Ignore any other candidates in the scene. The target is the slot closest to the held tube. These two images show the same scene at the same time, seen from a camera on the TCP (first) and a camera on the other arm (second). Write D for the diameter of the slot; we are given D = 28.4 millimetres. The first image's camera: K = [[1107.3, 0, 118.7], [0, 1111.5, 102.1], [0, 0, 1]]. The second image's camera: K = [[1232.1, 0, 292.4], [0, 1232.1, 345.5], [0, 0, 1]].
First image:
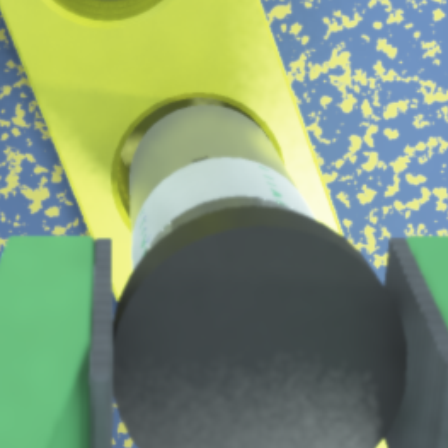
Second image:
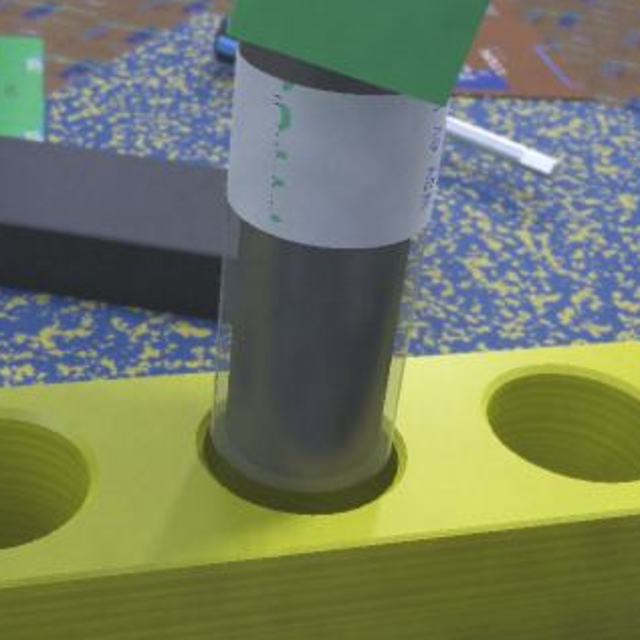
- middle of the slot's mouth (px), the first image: (198, 178)
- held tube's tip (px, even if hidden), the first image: (204, 177)
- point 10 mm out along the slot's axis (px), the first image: (202, 194)
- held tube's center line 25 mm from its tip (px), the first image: (216, 219)
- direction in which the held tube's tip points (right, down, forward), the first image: [0.00, -0.19, 0.98]
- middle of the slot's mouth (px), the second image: (301, 444)
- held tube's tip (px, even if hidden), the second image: (300, 439)
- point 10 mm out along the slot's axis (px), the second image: (308, 388)
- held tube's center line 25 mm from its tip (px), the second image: (318, 290)
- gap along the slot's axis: 0.2 mm
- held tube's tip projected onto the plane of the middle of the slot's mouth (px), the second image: (300, 440)
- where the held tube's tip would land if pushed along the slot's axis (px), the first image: (204, 177)
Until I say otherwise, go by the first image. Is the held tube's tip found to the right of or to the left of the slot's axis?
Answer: right
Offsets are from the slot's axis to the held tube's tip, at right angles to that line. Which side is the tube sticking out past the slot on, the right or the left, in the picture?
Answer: right
